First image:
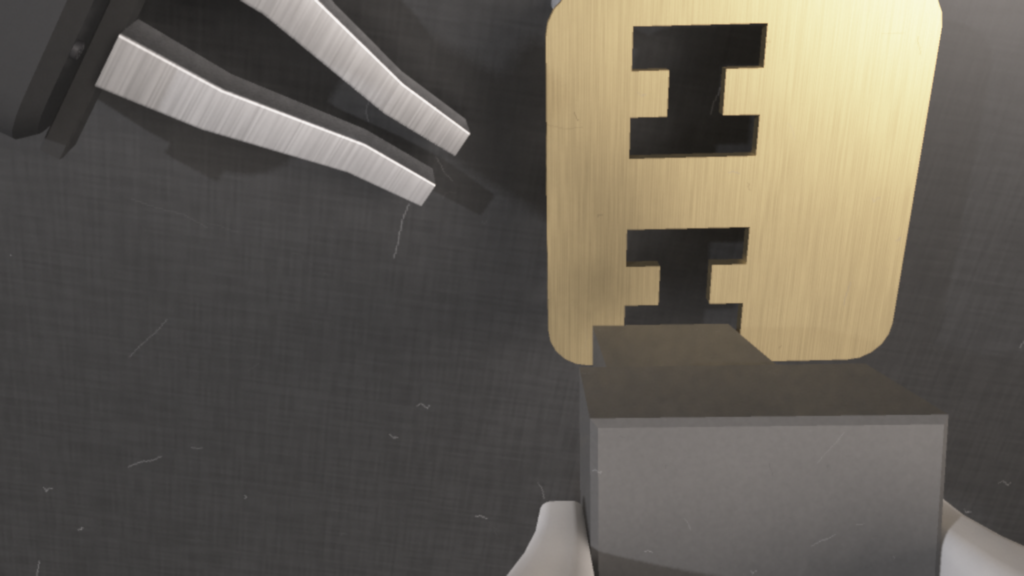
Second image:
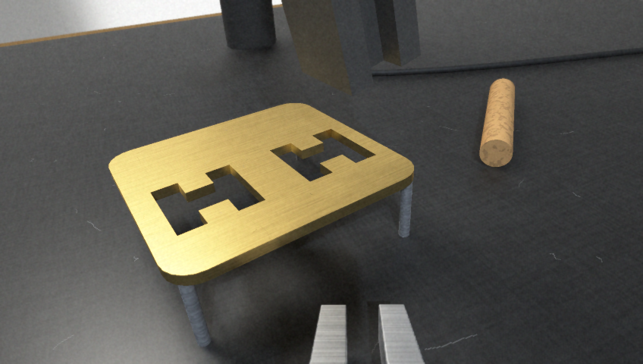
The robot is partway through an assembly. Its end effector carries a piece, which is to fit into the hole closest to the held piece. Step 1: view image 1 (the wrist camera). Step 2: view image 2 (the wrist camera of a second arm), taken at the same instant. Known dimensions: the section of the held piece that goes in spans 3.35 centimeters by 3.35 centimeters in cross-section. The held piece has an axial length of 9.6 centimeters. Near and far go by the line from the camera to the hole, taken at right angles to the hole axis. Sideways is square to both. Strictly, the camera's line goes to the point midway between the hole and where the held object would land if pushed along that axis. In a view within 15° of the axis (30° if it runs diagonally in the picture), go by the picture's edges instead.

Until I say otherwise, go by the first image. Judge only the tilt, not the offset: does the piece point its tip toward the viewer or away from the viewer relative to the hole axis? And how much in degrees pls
Away, 13°
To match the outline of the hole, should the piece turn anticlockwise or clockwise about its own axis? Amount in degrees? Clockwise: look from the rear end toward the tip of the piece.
0°
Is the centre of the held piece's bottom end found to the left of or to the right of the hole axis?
Left
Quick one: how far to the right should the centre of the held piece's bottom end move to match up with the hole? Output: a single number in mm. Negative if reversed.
17.3
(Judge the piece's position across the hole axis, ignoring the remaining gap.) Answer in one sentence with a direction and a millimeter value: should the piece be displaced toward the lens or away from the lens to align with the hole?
It should be displaced 5.0 mm toward the lens.
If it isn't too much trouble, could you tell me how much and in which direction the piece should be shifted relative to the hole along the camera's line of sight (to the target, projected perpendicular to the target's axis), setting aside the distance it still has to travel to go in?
5.0 mm toward the camera
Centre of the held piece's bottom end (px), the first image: [659, 390]
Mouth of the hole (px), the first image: [684, 285]
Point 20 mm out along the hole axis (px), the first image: [699, 312]
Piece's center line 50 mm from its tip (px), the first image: [698, 462]
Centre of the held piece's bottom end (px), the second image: [359, 63]
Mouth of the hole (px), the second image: [321, 152]
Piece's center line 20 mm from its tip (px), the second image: [349, 14]
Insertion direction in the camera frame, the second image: [0.06, 0.84, 0.53]
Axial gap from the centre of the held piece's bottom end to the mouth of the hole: 41.5 mm
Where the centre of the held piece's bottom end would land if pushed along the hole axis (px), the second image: [360, 156]
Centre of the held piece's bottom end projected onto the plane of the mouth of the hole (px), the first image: [636, 321]
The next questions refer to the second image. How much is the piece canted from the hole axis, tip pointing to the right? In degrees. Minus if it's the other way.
10
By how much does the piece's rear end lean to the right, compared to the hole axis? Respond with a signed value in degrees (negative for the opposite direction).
-10
